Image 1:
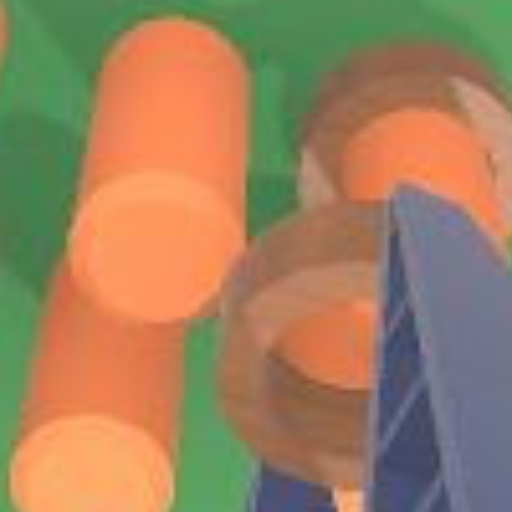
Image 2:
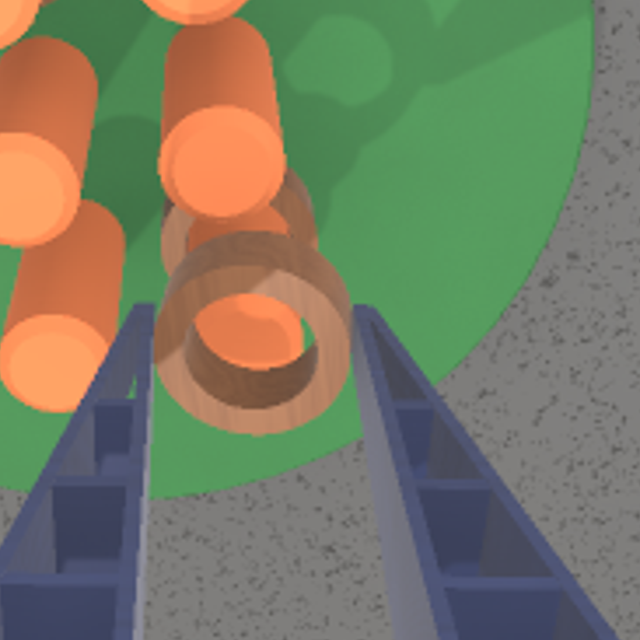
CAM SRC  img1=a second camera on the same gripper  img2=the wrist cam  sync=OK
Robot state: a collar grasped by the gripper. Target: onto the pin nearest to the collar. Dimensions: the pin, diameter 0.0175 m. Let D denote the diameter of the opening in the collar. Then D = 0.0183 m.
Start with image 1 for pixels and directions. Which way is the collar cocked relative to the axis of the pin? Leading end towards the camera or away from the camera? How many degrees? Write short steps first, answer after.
Leading end at (359,315)
10 mm back along its center line: (359,378)
If it were straight, that would be at (363,368)
The difference has a component of 9.6 px away from the camera
At about 9.21 px/mm, that's 9.6 / 9.21 = 1.0 mm
Its back end leans asin(1.0 / 10) = 6° that way, so its leading end points towards the camera
Answer: 6° towards
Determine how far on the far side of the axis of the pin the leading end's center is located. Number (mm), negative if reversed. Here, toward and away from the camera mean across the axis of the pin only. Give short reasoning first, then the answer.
Image 1: leading end at (359,315), pin at (436,330)
Image 2: leading end at (256,314), pin at (245,350)
Let g be the gap along the axis, d the offset away from image 1's camera, and s the offset to the right in image 1
s ≈ -7.3 mm
In image 1 it looks -2.6 mm out along the axis: 0.5 g + 0.86 d + 0.03 s = -2.6
In image 2 it looks 1.9 mm across the axis (right is positive): -0.9 d + 0.44 s = 1.9
Solving: g = 5.0 mm, d = -5.7 mm
Answer: -5.7
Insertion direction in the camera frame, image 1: [0.00, -0.53, 0.85]
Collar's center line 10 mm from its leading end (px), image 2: (251,350)
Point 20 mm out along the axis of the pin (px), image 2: (249,426)
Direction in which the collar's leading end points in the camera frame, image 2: [0.12, -0.53, 0.84]
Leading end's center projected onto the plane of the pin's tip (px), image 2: (255,296)
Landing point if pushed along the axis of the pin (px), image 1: (357,288)
